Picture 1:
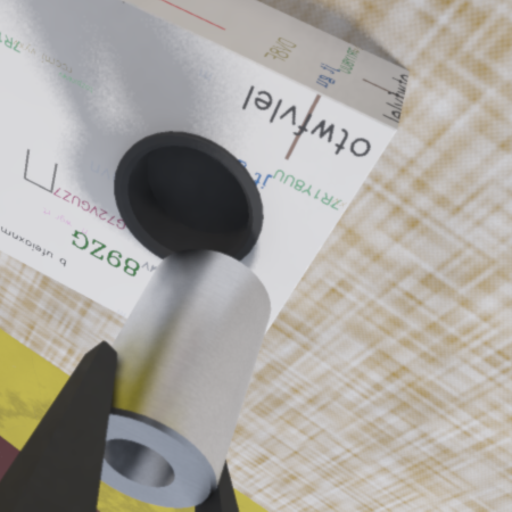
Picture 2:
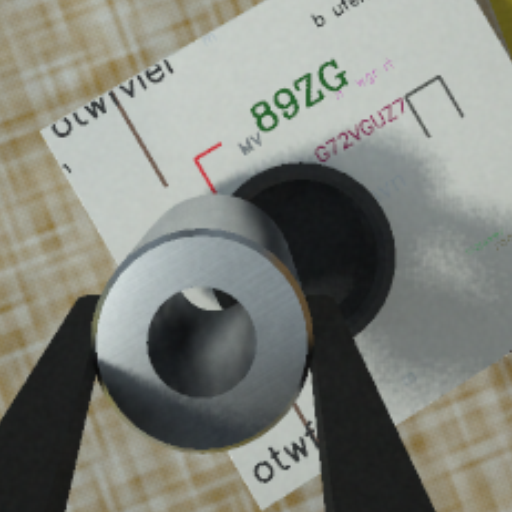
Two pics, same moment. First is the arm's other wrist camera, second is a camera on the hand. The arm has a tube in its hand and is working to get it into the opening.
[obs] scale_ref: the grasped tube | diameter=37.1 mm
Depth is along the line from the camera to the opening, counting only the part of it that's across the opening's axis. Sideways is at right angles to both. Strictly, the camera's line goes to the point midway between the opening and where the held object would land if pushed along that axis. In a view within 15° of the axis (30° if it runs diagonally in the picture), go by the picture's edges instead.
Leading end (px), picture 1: (210, 297)
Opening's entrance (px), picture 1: (184, 207)
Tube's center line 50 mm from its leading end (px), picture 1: (148, 439)
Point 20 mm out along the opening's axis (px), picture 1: (158, 243)
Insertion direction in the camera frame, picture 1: [0.36, -0.55, 0.75]
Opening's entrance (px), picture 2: (302, 258)
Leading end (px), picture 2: (214, 272)
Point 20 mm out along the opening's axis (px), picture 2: (313, 273)
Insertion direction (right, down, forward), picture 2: [-0.06, 0.05, 1.00]
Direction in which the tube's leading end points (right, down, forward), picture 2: [0.00, 0.04, 1.00]
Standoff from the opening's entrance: 18 mm
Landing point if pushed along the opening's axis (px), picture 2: (213, 258)
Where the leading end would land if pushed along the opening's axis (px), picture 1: (228, 263)
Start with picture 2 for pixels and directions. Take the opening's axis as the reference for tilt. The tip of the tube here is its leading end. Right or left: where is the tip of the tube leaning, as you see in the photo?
right
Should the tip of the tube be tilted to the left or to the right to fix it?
The tip should be tilted to the left.
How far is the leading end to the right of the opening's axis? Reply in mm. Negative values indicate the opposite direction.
-23
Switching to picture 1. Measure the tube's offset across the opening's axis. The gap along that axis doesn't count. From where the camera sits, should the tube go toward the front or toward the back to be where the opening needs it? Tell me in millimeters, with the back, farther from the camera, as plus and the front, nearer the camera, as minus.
-10 mm
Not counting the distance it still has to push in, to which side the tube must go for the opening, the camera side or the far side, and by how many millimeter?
To the camera side, 10 mm.
